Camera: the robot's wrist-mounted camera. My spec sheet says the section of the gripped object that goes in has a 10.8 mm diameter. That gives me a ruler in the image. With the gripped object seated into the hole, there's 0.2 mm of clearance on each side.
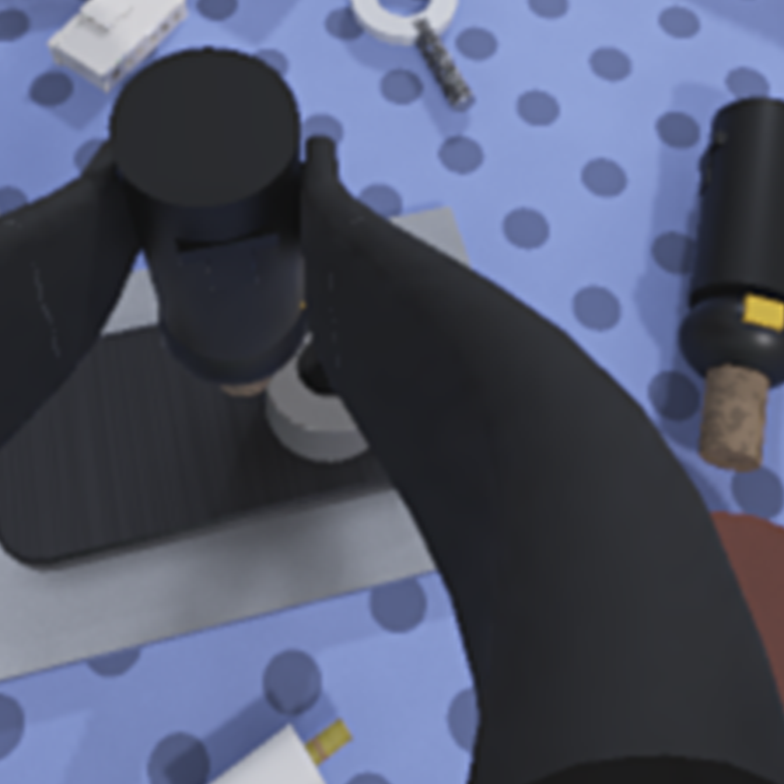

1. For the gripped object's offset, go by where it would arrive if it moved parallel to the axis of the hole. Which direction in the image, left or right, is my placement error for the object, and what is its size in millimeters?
Left, 14.4 mm
